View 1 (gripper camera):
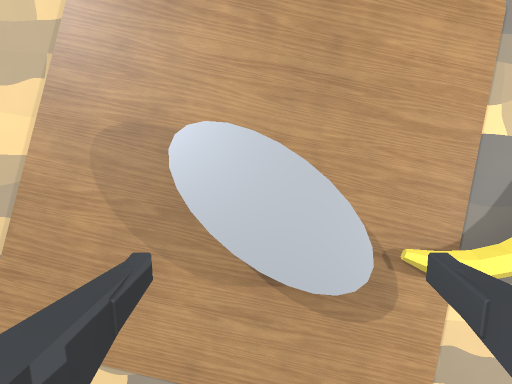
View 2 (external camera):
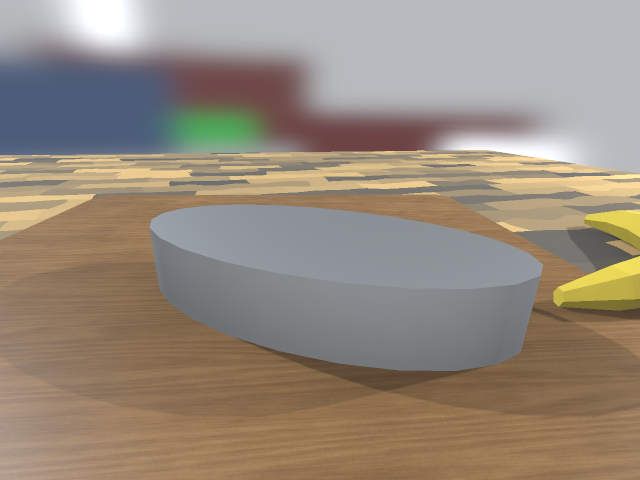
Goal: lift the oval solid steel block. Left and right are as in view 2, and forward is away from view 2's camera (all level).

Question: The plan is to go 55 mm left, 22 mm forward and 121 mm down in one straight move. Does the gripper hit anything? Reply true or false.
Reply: false
